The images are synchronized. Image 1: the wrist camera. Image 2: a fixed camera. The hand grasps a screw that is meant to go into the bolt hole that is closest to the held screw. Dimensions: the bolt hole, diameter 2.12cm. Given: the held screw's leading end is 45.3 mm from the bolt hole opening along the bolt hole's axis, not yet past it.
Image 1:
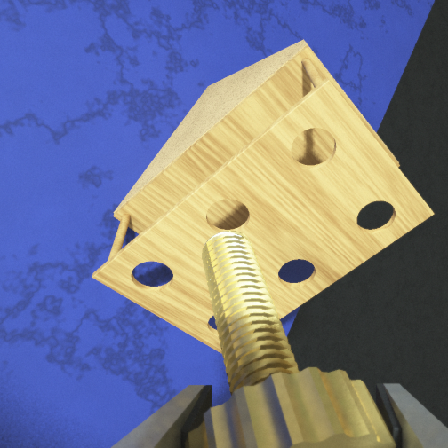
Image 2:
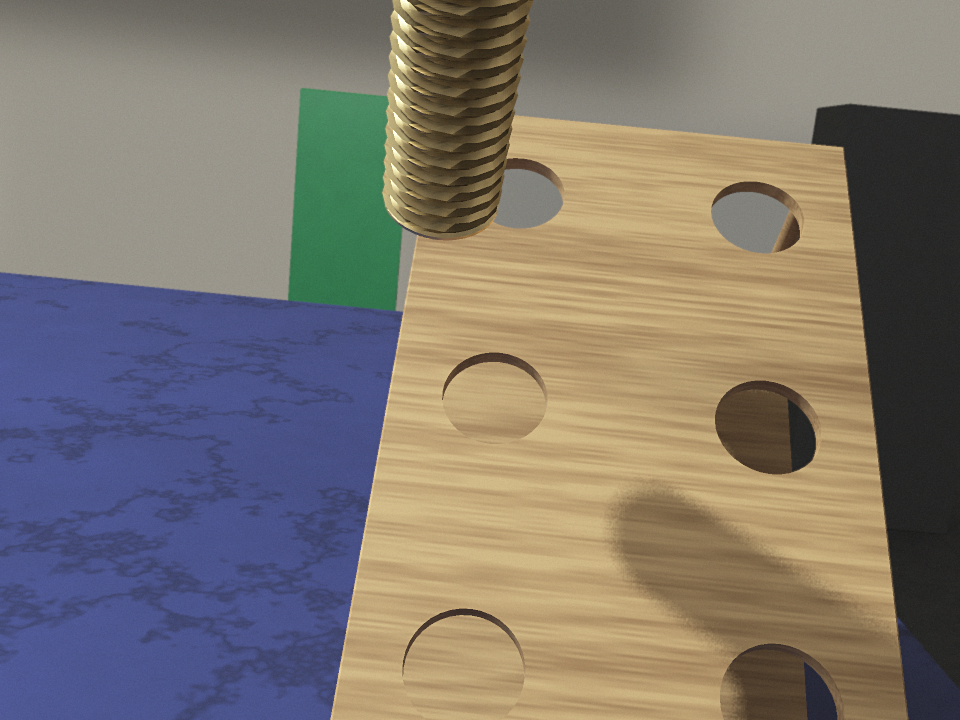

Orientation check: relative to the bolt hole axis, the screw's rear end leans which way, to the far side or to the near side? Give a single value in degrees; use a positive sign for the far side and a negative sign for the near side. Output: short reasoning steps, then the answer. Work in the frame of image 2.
If it were straight, the screw would be seen about 41° from end-on
It's seen about 49° from end-on
Its rear end leans 49 - 41 = 8° to the far side, so its tip points to the near side
=> 8
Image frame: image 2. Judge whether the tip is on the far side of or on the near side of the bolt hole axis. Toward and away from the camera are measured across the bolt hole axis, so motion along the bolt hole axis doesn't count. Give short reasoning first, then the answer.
Image 2: tip at (441, 203), bolt hole at (495, 397)
Image 1: tip at (226, 250), bolt hole at (228, 216)
Let g be the gap along the axis, d the offset away from image 2's camera, and s the offset to the right in image 2
s ≈ -11.1 mm
In image 2 it looks 31.7 mm out along the axis: 0.5 g + 0.86 d + 0.05 s = 31.7
In image 1 it looks 13.1 mm out along the axis: 0.57 g - 0.61 d + 0.55 s = 13.1
Solving: g = 45.5 mm, d = 11.0 mm
=> Far side
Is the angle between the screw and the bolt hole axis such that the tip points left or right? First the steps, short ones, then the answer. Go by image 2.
Tip at (441, 203)
30 mm back along its center line: (457, 46)
If it were straight, that would be at (440, 64)
The difference has a component of 16.0 px right
At about 6.92 px/mm, that's 16.0 / 6.92 = 2.3 mm
Its rear end leans asin(2.3 / 30) = 4° that way, so its tip points left
=> Left
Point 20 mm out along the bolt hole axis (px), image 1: (228, 241)
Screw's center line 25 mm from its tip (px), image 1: (239, 292)
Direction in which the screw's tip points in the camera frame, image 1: [-0.31, -0.50, 0.81]
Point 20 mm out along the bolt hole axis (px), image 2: (499, 342)
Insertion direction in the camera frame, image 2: [-0.03, 0.53, 0.85]
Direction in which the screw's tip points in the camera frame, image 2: [-0.11, 0.65, 0.76]
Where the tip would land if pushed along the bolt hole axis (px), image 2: (442, 348)
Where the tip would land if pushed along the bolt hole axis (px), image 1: (225, 190)
